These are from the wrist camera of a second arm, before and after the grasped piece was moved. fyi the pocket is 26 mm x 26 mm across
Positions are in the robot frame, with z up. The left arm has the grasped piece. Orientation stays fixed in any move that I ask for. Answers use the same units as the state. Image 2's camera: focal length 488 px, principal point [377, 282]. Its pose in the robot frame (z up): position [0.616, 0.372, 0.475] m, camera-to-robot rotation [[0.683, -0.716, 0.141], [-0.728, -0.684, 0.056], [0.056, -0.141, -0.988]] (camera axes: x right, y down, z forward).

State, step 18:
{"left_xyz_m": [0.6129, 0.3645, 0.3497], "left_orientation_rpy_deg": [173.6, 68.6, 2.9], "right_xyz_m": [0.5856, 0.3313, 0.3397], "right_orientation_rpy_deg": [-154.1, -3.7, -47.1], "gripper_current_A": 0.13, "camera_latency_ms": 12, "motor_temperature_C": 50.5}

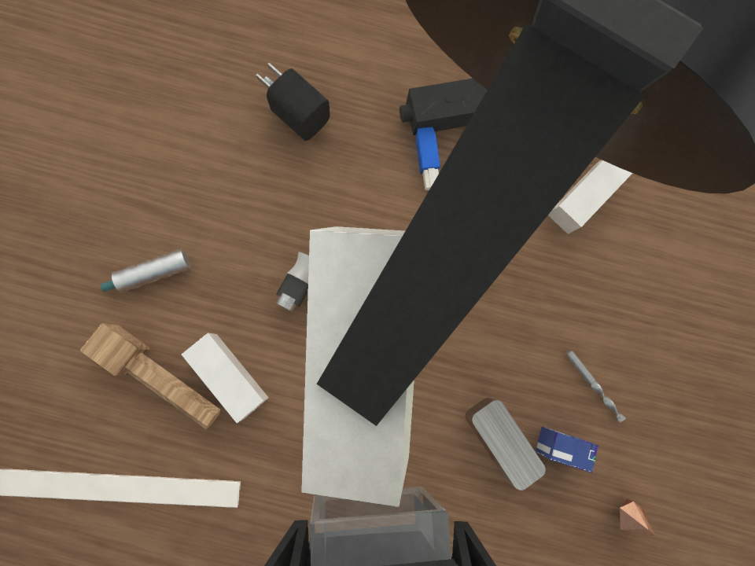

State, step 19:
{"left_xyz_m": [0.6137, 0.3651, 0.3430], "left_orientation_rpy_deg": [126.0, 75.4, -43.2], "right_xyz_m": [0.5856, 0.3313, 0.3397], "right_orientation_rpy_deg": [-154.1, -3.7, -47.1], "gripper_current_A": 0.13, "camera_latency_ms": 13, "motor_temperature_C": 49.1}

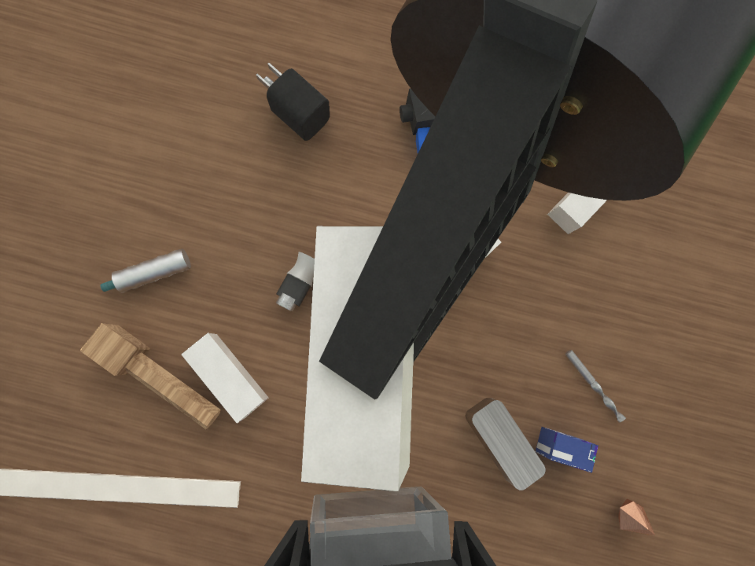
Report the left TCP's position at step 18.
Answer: [0.6129, 0.3645, 0.3497]
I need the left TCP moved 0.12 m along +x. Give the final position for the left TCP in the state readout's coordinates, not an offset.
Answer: [0.7337, 0.3651, 0.3430]
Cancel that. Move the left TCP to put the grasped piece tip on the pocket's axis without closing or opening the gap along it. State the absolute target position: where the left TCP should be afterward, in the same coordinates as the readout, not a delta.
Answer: [0.6159, 0.3624, 0.3377]
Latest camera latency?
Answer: 13 ms
